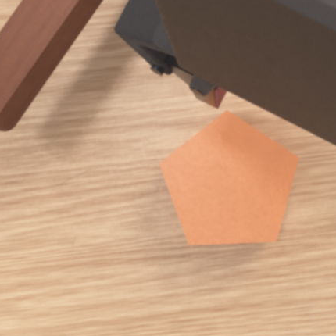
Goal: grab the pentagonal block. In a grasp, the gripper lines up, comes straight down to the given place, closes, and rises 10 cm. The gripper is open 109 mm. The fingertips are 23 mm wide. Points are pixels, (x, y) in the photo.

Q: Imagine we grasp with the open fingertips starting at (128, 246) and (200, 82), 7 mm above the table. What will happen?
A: It slips out as the fingers close.
